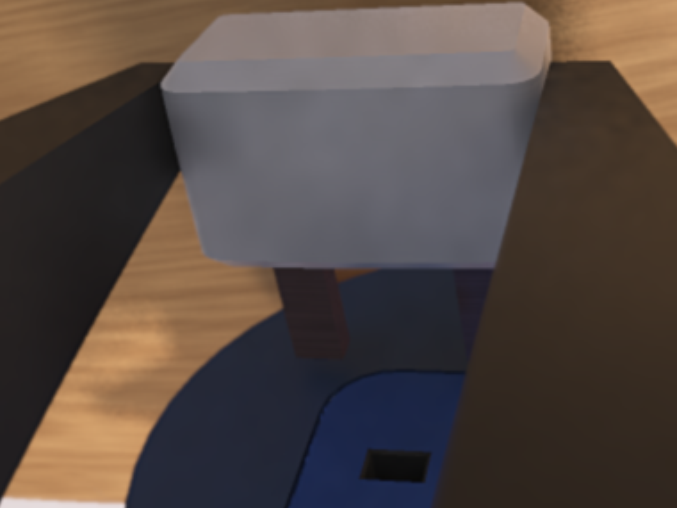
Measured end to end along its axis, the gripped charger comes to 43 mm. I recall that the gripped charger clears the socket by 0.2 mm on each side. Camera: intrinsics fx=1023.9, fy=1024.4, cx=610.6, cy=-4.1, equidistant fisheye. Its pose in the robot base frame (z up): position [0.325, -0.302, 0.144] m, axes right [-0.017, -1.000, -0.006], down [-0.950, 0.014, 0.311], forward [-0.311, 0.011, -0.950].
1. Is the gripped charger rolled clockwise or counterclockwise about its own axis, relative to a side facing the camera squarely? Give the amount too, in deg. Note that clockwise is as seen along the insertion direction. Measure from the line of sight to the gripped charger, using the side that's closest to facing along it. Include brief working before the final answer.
Across its leading end, its midline runs from (300, 350) to (520, 353)
Square to the camera, that would run from (297, 371) to (518, 333)
So it's rolled about 17° clockwise
So: clockwise, 17 degrees
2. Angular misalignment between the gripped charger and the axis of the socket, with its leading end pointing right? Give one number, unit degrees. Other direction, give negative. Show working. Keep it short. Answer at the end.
Leading end at (407, 353)
30 mm back along its center line: (369, 143)
If it were straight, that would be at (379, 139)
The difference has a component of 9.5 px left
At about 8.92 px/mm, that's 9.5 / 8.92 = 1.1 mm
Its tail end leans asin(1.1 / 30) = 2° that way, so its leading end points right
So: +2
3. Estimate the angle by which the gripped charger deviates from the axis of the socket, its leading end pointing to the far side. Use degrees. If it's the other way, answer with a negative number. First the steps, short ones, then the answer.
If it were straight, the gripped charger would be seen about 53° from end-on
It's seen about 52° from end-on
Its tail end leans 53 - 52 = 1° to the near side, so its leading end points to the far side
So: +1
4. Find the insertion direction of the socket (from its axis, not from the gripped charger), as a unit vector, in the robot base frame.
[-1.00, 0.00, 0.00]
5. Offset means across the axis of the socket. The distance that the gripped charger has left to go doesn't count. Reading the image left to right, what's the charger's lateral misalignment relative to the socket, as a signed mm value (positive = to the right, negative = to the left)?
-8.0 mm
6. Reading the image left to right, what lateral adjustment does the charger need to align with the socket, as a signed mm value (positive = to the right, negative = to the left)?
+8.0 mm
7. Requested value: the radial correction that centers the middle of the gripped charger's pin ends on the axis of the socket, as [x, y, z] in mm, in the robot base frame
[0.0, -12.3, 17.8]
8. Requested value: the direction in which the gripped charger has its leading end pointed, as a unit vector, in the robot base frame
[-1.00, -0.03, -0.03]
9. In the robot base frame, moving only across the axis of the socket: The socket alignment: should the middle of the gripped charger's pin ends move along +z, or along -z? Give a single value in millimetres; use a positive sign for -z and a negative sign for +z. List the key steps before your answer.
Move right ≈ 8.0 mm, along [0.00, -0.97, -0.22]
Move to the far side ≈ -20.1 mm, along [0.00, 0.22, -0.97]
z: 8.0 × -0.22 + -20.1 × -0.97 = 17.7 mm
So: -17.7
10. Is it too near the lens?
No
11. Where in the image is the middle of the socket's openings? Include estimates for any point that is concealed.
(493, 469)
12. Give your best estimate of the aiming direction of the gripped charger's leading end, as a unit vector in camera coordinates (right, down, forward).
[0.05, 0.94, 0.34]
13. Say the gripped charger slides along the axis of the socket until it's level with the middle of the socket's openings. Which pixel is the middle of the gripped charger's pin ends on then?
(410, 368)
